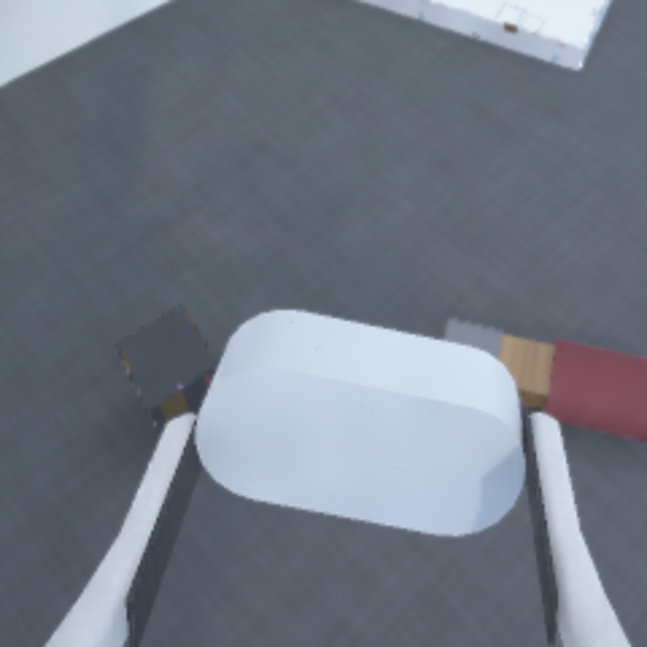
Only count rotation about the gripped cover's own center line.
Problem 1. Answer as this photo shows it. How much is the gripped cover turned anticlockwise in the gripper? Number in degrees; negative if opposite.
-13

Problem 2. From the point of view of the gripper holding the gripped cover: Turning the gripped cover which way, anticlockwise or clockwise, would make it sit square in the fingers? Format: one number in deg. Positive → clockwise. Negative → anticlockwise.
-13

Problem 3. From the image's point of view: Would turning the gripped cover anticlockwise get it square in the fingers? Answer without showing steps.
Yes
